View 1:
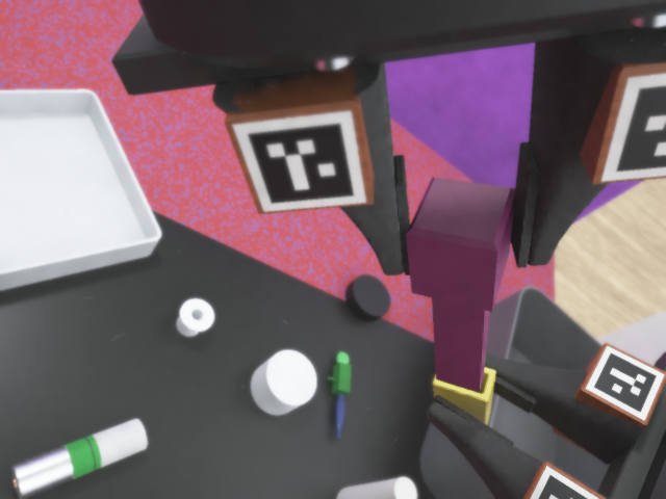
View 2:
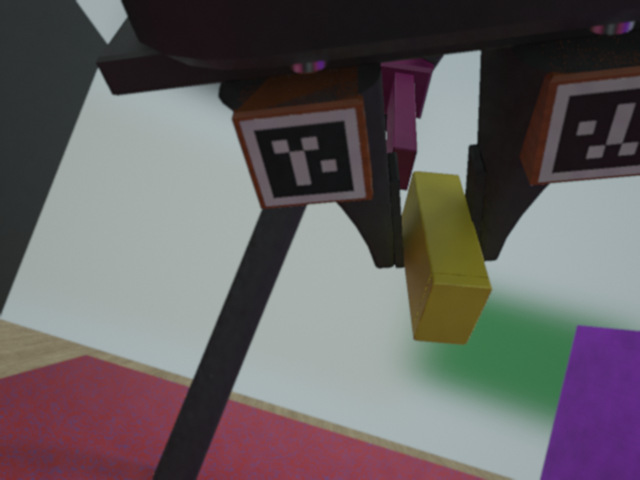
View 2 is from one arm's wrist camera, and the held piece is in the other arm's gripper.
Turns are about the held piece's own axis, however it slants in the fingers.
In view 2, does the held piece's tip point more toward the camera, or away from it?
toward
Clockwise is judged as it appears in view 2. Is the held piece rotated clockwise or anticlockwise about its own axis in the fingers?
anticlockwise
